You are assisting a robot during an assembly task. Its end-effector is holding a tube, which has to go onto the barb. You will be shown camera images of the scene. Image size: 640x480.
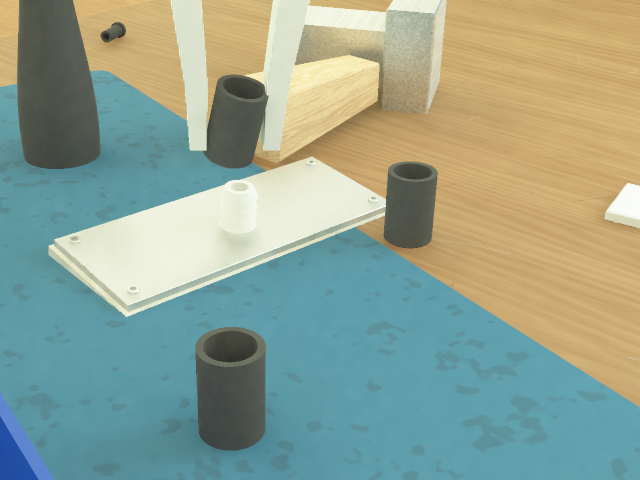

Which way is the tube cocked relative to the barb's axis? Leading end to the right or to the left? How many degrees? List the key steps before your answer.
Leading end at x=228, y=154
20 mm back along its center line: x=239, y=106
If it were straight, that would be at x=229, y=102
The difference has a component of 9.7 px to the right
At about 2.91 px/mm, that's 9.7 / 2.91 = 3.3 mm
Its rear end leans asin(3.3 / 20) = 9° that way, so its leading end points to the left
Answer: Left, 9°
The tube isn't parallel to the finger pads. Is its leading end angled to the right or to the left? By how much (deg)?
Left, 9°
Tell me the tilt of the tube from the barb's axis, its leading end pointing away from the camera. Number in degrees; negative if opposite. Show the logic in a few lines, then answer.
If it were straight, the tube would be seen about 64° from end-on
It's seen about 58° from end-on
Its rear end leans 64 - 58 = 6° nearer to the camera, so its leading end points further from the camera
Answer: 6
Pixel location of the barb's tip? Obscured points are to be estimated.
x=239, y=186
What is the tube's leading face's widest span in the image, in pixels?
51 px
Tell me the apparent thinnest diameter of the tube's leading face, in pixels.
27 px
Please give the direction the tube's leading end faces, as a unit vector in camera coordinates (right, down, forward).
[-0.25, 0.78, 0.58]
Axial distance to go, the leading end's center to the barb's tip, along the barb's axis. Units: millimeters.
13.3 mm
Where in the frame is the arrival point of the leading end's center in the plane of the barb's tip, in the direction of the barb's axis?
x=227, y=187
